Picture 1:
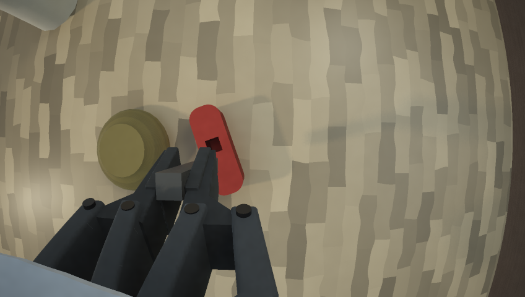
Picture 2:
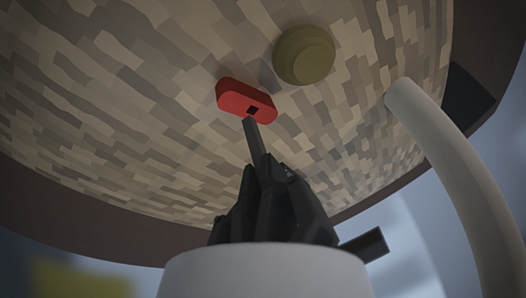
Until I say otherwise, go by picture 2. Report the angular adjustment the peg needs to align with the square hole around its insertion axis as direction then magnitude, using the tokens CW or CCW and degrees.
CCW 19
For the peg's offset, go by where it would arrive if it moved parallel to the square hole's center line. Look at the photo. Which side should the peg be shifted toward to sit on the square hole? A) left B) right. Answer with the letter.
B
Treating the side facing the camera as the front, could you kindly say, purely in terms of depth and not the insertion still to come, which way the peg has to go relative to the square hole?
Toward the back
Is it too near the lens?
Yes
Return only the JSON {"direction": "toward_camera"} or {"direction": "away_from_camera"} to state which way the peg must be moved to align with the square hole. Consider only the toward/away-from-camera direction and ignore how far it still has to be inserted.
{"direction": "away_from_camera"}
